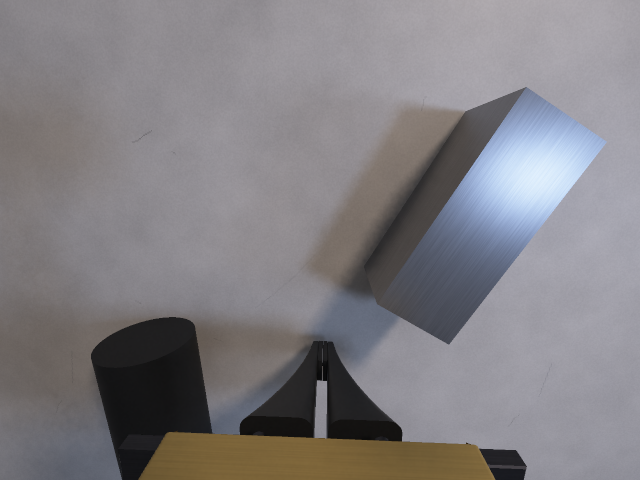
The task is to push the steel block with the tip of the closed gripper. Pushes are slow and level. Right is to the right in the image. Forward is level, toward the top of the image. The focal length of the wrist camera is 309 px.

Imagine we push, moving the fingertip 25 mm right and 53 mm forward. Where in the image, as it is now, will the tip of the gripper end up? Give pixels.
(378, 247)

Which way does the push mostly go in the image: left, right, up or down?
up

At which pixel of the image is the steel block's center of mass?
(457, 218)

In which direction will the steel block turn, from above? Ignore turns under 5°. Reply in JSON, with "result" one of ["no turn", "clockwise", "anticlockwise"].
{"result": "clockwise"}

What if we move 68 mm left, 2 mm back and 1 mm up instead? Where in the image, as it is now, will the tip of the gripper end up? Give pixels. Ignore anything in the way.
(185, 352)

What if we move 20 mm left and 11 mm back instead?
(284, 369)

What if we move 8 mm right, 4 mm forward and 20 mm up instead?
(341, 368)

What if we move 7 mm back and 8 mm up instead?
(322, 372)

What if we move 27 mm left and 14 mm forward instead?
(267, 323)
